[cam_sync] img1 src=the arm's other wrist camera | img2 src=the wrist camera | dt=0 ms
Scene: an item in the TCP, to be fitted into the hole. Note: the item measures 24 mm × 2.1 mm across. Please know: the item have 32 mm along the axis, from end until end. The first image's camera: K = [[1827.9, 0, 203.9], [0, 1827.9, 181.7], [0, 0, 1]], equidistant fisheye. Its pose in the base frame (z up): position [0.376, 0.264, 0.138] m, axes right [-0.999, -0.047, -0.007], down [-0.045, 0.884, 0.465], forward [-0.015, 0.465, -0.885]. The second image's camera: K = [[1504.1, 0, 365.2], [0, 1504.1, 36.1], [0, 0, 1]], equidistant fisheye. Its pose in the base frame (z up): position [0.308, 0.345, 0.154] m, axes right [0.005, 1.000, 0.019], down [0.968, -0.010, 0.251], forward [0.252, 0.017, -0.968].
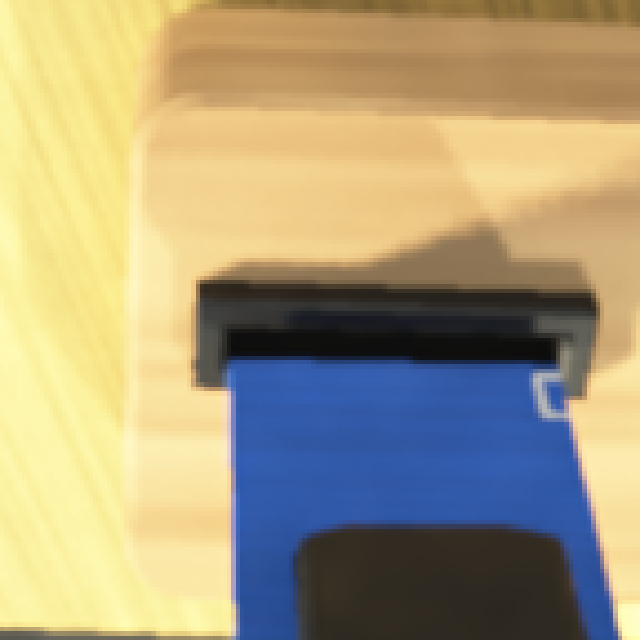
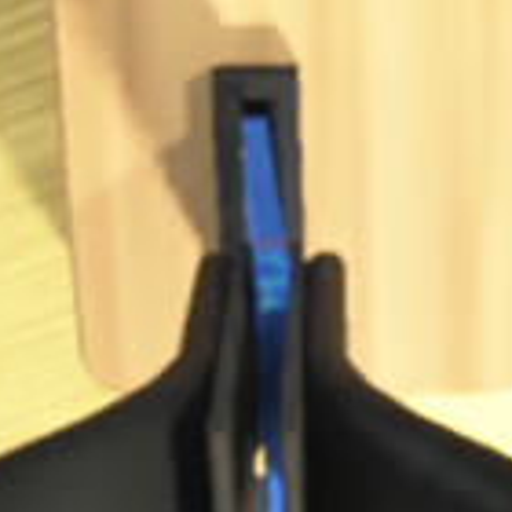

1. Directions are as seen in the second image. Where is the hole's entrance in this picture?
(260,229)
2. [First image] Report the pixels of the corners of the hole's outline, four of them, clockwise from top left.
(228,330), (564,340), (559,375), (226,366)
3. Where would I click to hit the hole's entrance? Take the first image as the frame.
(396,353)
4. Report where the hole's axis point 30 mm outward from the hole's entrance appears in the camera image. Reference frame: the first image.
(435,624)
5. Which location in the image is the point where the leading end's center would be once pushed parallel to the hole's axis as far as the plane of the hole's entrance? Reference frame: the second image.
(260,233)
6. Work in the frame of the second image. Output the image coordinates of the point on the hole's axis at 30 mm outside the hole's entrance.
(241,380)
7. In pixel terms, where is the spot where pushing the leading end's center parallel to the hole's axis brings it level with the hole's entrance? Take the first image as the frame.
(391,353)
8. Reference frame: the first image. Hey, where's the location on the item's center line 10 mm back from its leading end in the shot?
(406,464)
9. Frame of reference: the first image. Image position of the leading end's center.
(394,372)
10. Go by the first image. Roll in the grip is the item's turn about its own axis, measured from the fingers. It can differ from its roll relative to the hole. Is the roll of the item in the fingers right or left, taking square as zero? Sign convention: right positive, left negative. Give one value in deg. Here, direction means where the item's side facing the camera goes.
0
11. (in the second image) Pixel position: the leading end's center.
(258,244)
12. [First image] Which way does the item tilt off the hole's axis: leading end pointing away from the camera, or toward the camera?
toward
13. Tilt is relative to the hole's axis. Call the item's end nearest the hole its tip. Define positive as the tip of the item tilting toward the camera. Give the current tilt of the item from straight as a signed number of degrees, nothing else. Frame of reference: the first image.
5
